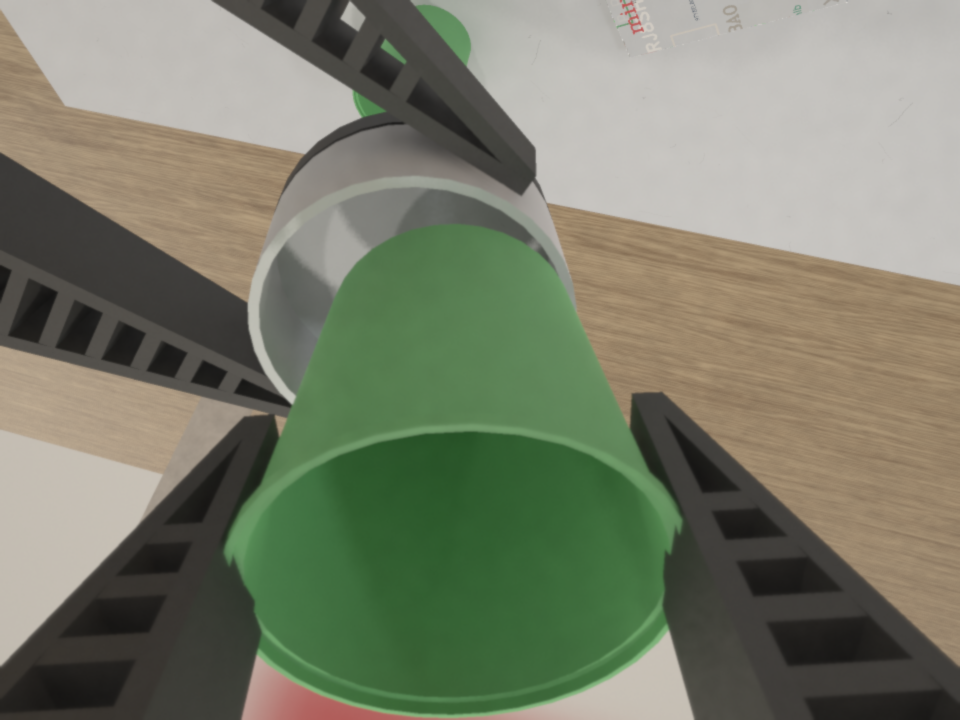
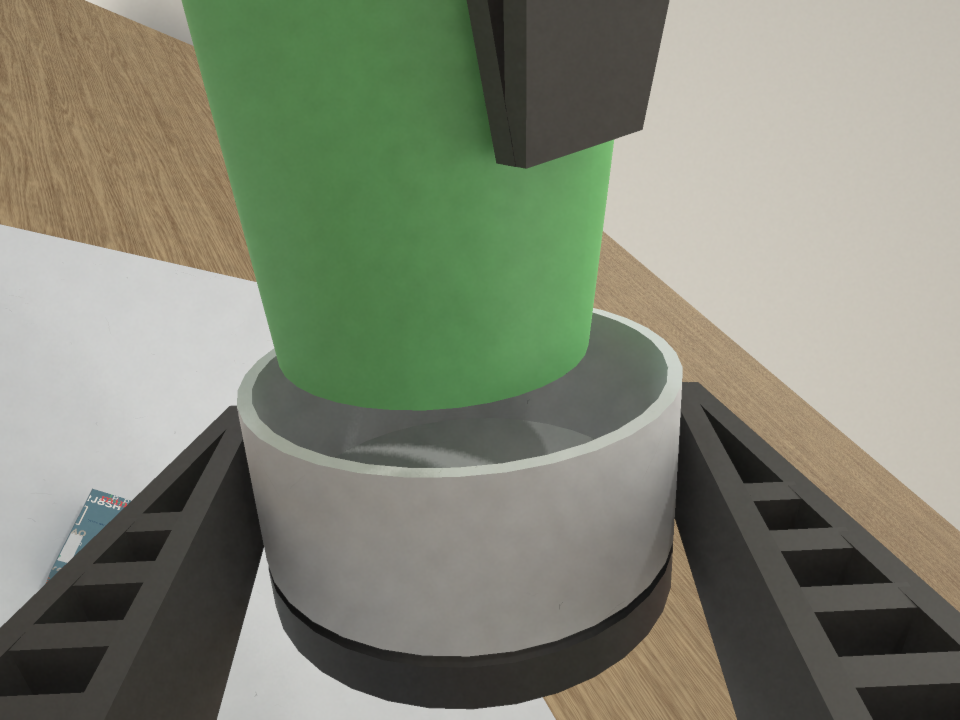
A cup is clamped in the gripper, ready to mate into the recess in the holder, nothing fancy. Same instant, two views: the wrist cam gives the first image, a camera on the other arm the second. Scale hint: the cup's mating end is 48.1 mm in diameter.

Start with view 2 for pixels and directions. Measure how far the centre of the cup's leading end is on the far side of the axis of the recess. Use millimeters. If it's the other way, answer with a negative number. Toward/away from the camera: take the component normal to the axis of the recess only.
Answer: 6.5

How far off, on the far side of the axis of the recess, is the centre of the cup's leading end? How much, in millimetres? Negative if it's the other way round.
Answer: 6.5

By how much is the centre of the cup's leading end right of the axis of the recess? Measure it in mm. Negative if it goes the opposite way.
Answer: -3.6

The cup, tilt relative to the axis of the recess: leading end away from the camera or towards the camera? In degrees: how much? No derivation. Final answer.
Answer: 1° away

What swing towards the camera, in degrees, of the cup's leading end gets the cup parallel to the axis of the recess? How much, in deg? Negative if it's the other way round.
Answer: 1

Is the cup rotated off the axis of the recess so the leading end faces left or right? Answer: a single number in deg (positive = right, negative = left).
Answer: -1

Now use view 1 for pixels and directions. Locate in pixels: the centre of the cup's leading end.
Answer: (452, 333)

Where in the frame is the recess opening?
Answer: (415, 329)

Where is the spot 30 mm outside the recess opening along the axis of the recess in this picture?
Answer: (415, 430)

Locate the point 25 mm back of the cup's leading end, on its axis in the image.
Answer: (454, 416)

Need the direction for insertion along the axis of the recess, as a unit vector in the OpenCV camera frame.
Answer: [-0.07, -0.60, 0.80]

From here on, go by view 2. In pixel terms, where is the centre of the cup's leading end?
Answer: (434, 339)

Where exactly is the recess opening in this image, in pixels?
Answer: (459, 363)

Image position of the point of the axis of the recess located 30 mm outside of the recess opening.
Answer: (446, 160)

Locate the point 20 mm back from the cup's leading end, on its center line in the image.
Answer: (426, 213)

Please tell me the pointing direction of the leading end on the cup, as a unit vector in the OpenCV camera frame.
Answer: [0.04, 0.92, 0.40]

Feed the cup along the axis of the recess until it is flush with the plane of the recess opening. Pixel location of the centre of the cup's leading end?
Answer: (435, 349)

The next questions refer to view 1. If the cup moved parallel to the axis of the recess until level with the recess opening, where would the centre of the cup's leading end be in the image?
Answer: (452, 328)
